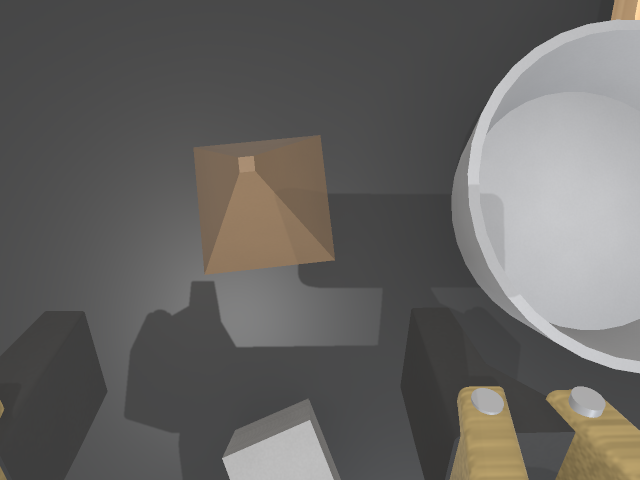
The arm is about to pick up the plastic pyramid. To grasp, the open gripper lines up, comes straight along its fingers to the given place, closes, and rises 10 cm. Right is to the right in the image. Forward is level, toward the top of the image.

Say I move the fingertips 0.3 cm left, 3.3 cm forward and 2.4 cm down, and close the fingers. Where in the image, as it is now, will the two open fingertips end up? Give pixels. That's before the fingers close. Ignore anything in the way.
(131, 215) and (371, 215)

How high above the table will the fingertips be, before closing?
5.0 cm

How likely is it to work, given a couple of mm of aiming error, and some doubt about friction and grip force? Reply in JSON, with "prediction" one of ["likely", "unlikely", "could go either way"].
{"prediction": "unlikely"}

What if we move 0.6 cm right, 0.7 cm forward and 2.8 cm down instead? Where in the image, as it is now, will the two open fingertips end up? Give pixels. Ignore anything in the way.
(169, 312) and (404, 310)

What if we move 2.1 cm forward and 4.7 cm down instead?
(167, 265) and (370, 264)
